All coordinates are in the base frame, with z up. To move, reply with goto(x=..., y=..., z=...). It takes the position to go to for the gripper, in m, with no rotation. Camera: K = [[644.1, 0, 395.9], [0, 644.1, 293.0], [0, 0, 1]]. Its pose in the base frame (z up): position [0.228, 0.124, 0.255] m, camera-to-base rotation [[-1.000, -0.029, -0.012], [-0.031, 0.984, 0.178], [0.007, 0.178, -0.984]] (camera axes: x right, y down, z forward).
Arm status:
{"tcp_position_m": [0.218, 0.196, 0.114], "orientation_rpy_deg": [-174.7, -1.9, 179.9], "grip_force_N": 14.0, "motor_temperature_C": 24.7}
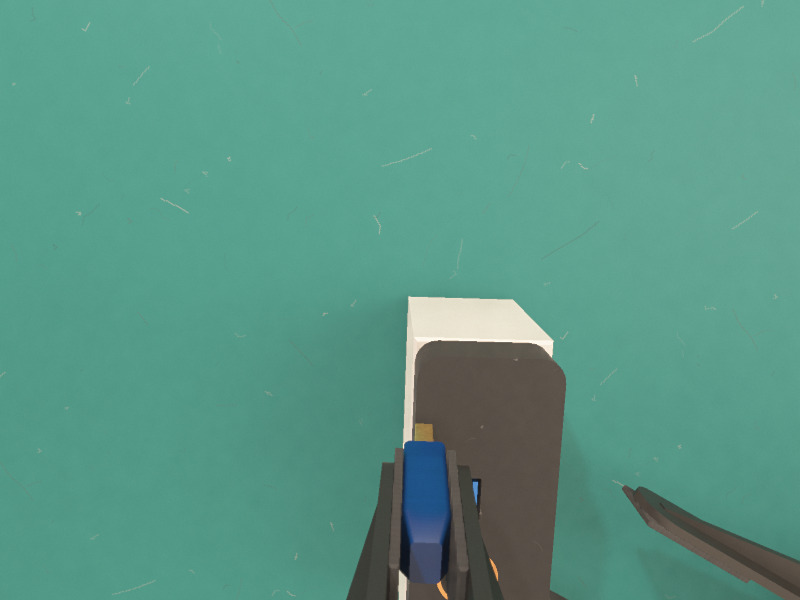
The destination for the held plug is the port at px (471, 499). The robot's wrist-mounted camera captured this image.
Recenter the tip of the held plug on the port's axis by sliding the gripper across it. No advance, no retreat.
goto(x=0.204, y=0.212, z=0.114)
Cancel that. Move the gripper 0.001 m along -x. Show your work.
Now at [0.218, 0.196, 0.114]
Move by [-0.001, 0.000, 0.000]
x: 0.218 - 0.001 = 0.217
y: 0.196 + 0.000 = 0.196
z: 0.114 + 0.000 = 0.114
Final answer: goto(x=0.217, y=0.196, z=0.114)
